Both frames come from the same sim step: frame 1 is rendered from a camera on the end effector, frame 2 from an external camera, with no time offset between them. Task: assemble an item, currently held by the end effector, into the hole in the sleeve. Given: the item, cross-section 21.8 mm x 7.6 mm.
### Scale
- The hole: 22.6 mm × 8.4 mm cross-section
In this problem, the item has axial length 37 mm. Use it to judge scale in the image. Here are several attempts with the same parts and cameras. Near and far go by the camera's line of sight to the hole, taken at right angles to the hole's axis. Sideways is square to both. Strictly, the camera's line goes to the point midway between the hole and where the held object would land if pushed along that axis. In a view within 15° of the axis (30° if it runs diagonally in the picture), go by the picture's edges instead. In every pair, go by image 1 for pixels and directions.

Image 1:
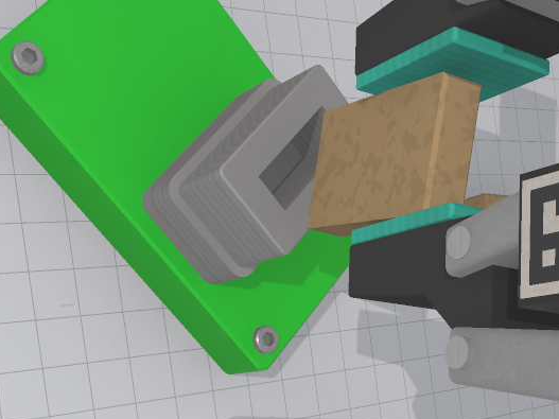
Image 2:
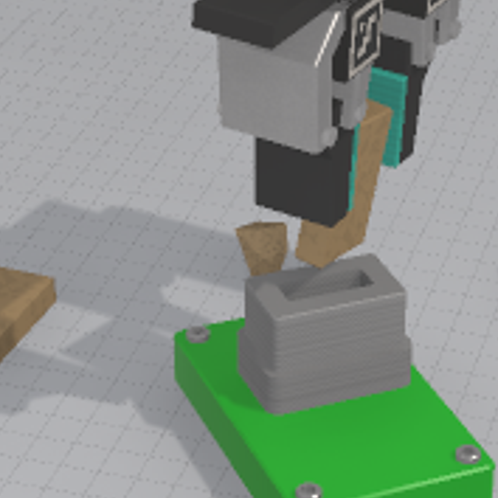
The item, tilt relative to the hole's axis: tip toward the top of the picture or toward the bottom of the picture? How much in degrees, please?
up, 4 deg
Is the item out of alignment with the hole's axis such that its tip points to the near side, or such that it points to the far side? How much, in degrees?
far side, 10 deg
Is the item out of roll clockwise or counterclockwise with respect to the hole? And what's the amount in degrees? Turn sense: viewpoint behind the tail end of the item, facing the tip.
counterclockwise, 37 deg
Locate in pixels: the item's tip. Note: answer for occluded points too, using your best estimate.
[331, 175]
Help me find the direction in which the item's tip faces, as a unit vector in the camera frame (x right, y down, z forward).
[-0.46, -0.08, 0.88]
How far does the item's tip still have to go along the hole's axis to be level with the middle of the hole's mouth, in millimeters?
6 mm

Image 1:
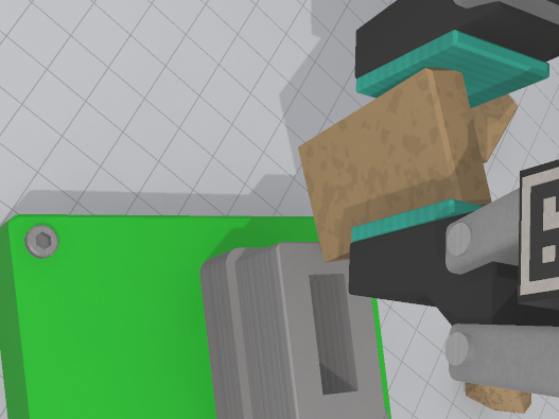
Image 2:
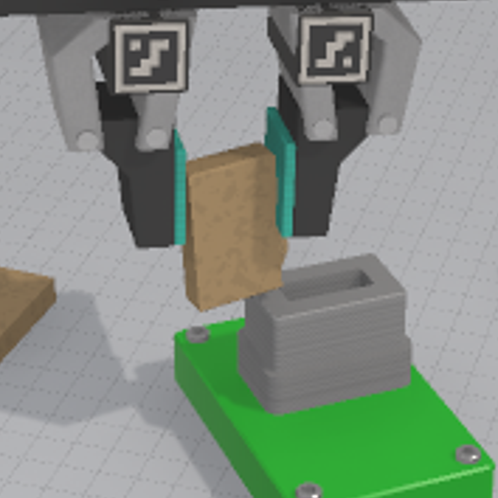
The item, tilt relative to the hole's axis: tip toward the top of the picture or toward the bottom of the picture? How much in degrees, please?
down, 3 deg
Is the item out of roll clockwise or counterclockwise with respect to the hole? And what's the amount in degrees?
counterclockwise, 5 deg
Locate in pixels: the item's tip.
[325, 204]
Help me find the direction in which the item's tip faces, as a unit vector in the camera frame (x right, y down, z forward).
[-0.53, 0.13, 0.84]
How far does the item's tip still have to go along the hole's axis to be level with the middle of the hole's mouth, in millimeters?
3 mm
